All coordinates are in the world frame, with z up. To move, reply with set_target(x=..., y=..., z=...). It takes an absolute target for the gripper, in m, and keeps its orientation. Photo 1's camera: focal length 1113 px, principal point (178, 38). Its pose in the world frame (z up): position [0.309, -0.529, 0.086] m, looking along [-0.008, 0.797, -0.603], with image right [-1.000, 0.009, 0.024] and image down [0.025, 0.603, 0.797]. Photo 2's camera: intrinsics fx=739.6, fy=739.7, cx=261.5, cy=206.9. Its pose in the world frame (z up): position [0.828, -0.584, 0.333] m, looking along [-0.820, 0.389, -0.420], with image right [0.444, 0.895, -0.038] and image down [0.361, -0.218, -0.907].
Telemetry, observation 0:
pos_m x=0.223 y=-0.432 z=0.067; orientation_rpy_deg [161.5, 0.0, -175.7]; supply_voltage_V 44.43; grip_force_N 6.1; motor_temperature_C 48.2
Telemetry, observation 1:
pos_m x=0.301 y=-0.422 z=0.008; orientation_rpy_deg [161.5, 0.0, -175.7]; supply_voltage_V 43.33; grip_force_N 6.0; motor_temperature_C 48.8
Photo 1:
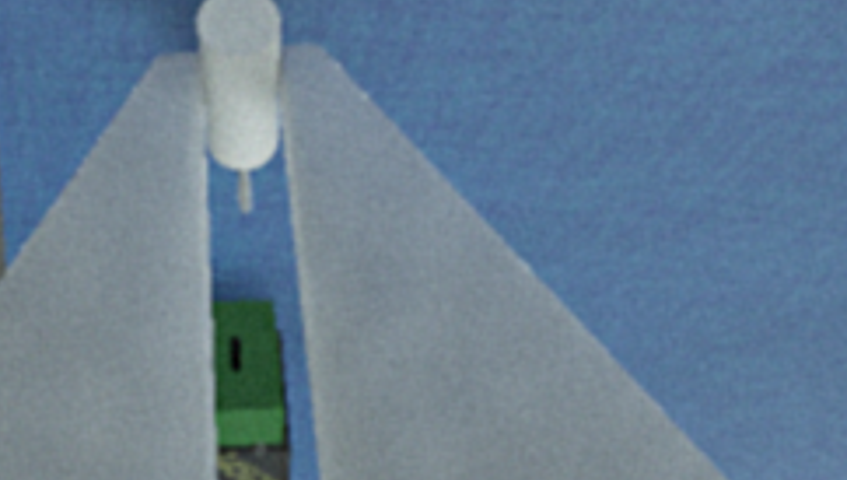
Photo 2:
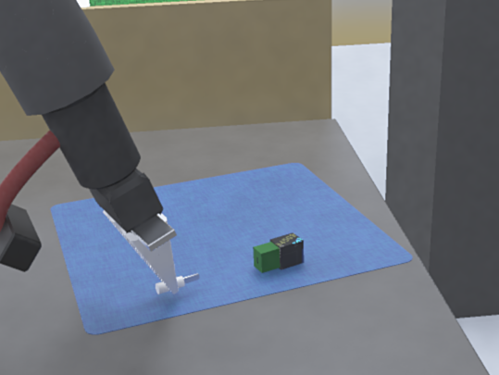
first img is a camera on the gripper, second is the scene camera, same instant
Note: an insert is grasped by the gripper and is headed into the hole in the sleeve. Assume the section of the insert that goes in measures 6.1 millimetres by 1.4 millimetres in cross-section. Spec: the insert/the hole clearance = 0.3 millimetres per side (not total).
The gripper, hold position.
set_target(x=0.301, y=-0.422, z=0.008)

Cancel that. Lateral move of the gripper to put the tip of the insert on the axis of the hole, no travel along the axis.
set_target(x=0.303, y=-0.422, z=0.008)
